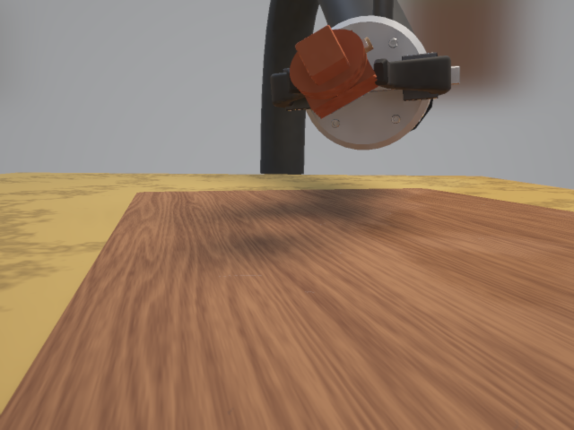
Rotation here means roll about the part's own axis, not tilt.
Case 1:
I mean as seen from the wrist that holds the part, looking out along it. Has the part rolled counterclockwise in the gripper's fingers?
no
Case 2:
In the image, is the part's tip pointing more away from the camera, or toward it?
toward
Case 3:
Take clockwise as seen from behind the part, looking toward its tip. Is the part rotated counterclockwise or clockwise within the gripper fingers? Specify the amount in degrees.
clockwise, 26 degrees
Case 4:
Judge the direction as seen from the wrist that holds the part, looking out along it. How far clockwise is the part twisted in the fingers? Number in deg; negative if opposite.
26
